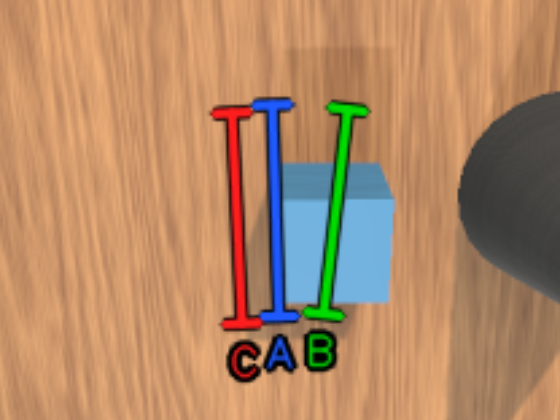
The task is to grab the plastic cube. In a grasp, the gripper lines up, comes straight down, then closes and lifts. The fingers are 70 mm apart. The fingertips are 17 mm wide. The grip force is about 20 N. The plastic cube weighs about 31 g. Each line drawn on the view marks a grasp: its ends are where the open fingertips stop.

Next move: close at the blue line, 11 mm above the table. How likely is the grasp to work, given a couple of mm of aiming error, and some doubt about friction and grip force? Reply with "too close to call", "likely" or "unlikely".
likely
